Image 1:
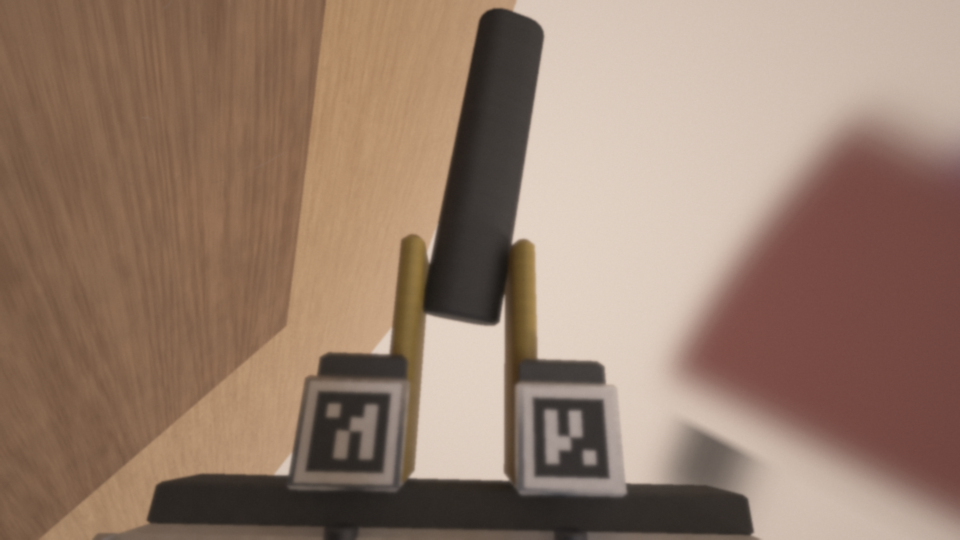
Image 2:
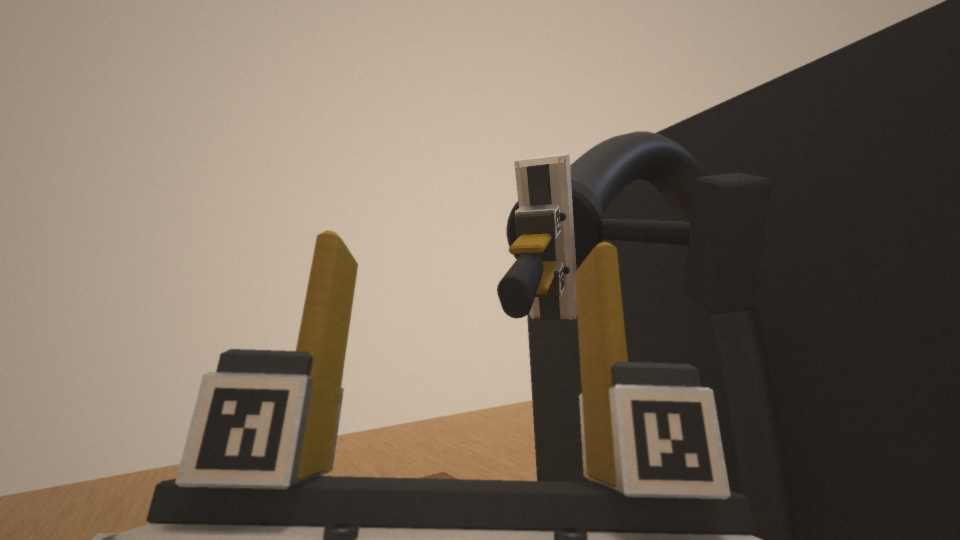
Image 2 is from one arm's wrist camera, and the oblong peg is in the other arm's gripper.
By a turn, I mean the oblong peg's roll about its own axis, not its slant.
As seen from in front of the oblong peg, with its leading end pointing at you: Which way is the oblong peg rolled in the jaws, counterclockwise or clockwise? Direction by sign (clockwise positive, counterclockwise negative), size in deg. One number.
-12.8
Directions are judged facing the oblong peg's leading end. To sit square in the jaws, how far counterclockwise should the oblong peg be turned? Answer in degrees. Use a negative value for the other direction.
-12.8
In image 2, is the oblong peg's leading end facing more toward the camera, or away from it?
toward
